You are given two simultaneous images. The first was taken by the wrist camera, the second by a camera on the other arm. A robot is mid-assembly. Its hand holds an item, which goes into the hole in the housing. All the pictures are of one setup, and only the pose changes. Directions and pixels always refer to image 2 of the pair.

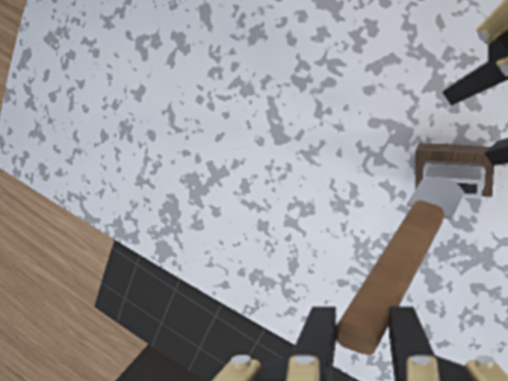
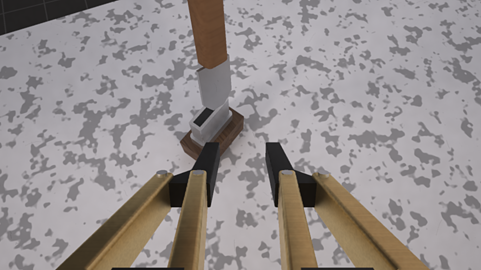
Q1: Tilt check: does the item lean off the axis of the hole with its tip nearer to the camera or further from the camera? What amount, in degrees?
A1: 16° nearer

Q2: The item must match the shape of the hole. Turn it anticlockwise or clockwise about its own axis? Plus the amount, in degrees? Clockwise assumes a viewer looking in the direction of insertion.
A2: 11° anticlockwise

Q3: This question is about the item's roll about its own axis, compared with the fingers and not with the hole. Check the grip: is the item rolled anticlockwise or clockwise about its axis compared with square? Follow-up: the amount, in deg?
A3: 7° clockwise

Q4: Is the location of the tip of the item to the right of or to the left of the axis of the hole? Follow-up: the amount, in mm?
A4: 6.0 mm right

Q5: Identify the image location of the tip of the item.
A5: (218,106)

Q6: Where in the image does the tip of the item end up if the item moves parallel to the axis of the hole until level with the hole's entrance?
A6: (219,112)

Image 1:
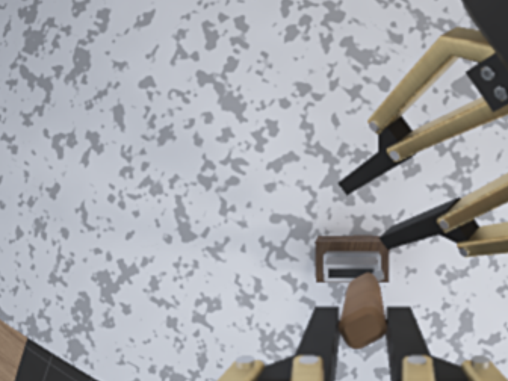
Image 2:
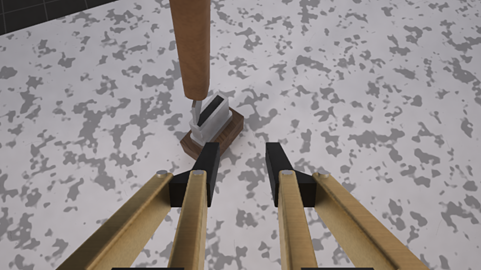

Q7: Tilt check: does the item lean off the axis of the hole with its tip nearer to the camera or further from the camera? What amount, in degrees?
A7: 5° further

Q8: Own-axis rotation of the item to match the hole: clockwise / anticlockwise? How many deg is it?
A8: 28° clockwise

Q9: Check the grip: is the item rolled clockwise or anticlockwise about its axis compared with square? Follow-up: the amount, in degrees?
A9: 28° anticlockwise

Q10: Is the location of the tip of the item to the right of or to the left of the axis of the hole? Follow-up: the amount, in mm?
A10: 6.4 mm left

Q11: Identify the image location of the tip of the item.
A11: (199,114)

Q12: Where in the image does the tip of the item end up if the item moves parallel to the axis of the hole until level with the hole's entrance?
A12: (199,116)
